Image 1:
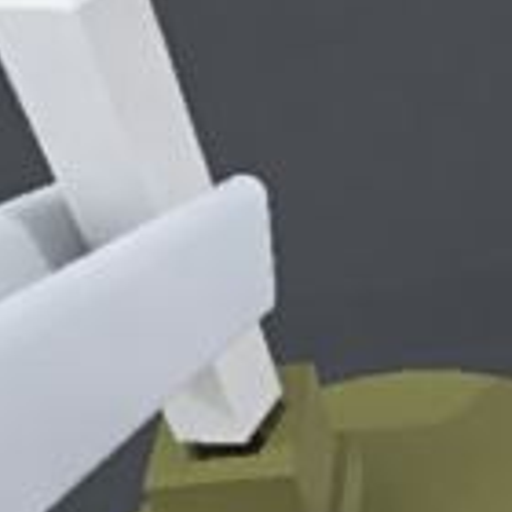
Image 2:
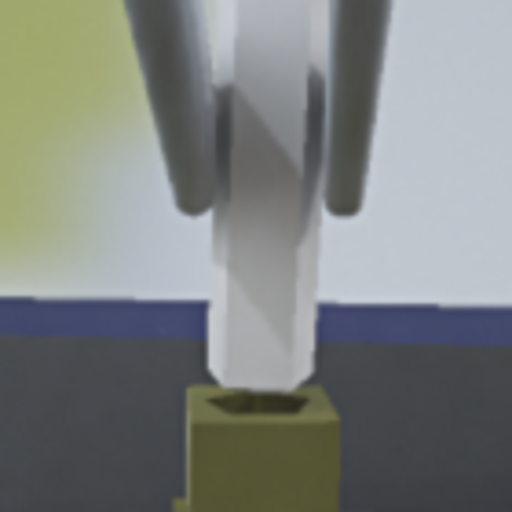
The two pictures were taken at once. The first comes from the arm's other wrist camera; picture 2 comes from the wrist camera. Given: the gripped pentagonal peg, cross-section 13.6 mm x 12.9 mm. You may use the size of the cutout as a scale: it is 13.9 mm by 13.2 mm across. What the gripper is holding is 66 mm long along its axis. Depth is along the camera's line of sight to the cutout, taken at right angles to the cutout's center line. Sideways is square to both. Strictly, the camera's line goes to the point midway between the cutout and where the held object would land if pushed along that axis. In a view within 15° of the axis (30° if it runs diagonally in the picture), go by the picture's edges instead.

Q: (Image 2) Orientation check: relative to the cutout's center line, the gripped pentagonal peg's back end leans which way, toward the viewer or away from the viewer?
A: Toward

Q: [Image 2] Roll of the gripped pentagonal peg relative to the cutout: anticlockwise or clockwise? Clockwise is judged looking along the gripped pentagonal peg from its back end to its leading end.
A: Clockwise

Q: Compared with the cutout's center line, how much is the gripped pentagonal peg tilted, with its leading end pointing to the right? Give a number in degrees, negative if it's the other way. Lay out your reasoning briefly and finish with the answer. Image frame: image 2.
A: Leading end at (258, 380)
30 mm back along its center line: (269, 141)
If it were straight, that would be at (261, 140)
The difference has a component of 7.7 px to the right
At about 8.29 px/mm, that's 7.7 / 8.29 = 0.9 mm
Its back end leans asin(0.9 / 30) = 2° that way, so its leading end points to the left
Final answer: -2

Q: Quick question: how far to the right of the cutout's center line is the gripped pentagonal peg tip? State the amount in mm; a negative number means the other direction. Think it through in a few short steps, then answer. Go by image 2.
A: Leading end at (258, 380), cutout at (259, 403)
Gap along the axis ≈ 3.0 mm
Pushed straight in, it lands at (258, 403)
Its miss has a component of 0.9 px to the left
Scale that way ≈ 7.75 px/mm
Offset = 0.9 / 7.75 = 0.1 mm
Final answer: -0.1
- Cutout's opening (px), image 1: (232, 422)
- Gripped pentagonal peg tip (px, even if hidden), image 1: (225, 407)
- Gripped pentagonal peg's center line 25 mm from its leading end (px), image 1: (172, 275)
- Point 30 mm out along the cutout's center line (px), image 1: (166, 250)
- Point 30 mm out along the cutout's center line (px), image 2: (262, 165)
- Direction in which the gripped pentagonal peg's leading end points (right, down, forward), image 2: [-0.03, 0.94, 0.34]
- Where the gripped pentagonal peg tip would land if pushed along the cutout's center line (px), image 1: (231, 422)
